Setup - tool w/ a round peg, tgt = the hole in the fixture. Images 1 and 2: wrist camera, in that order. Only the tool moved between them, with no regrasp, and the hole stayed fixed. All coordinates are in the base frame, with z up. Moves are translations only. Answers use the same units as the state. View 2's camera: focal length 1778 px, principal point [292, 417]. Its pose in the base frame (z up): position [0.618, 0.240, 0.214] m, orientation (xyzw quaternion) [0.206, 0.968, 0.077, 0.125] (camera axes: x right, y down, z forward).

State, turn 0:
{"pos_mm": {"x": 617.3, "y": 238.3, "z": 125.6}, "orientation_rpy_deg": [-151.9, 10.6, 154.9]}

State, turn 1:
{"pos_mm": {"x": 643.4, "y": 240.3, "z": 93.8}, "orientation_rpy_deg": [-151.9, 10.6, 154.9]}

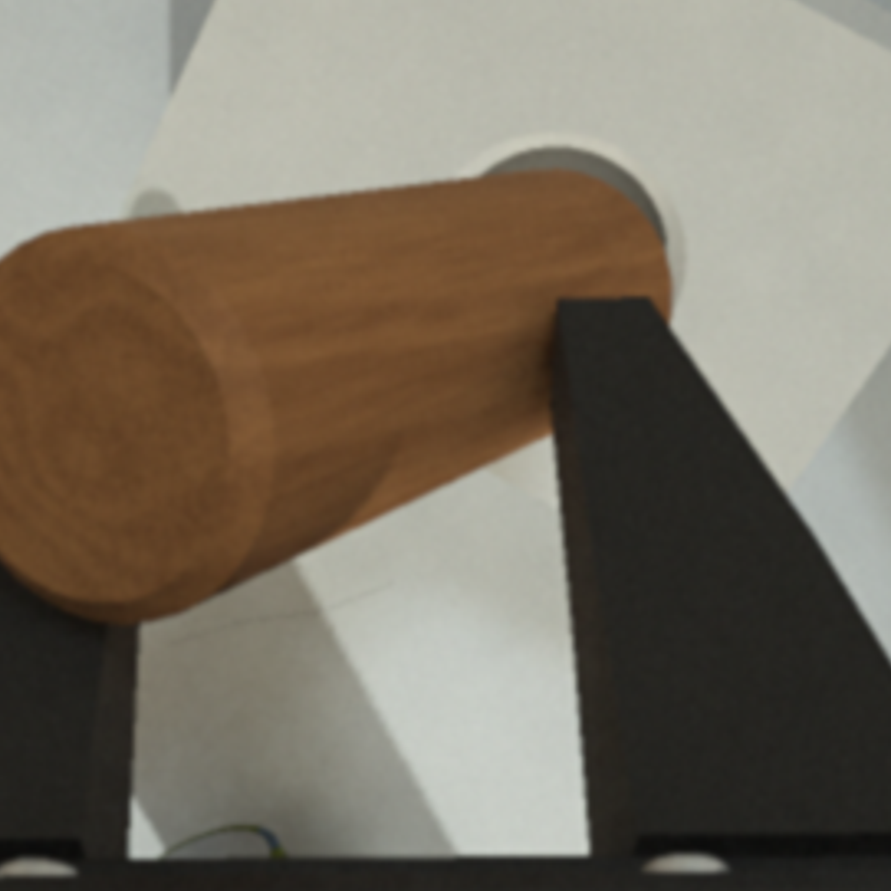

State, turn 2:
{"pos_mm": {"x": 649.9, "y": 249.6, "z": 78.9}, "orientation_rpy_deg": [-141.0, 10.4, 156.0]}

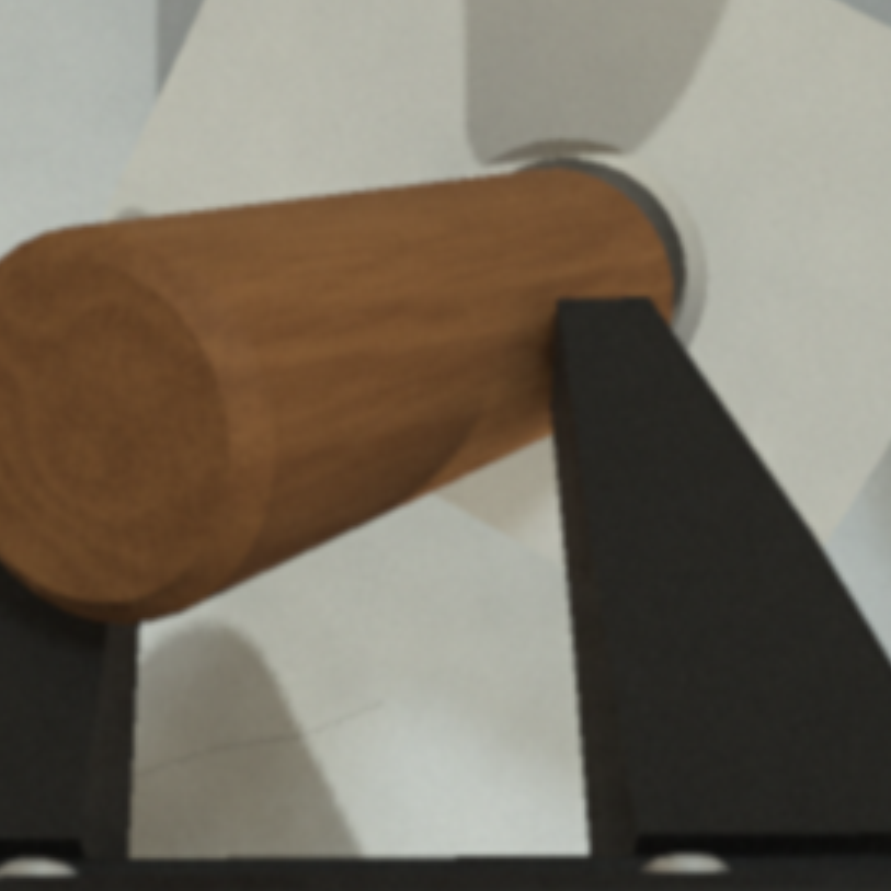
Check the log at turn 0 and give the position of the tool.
{"x": 617.3, "y": 238.3, "z": 125.6}
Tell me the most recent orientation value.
[-141.0, 10.4, 156.0]
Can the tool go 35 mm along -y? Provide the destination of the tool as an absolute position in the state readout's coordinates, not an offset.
{"x": 649.9, "y": 214.6, "z": 78.9}
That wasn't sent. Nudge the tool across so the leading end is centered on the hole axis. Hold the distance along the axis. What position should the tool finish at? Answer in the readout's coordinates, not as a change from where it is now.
{"x": 649.9, "y": 249.6, "z": 78.9}
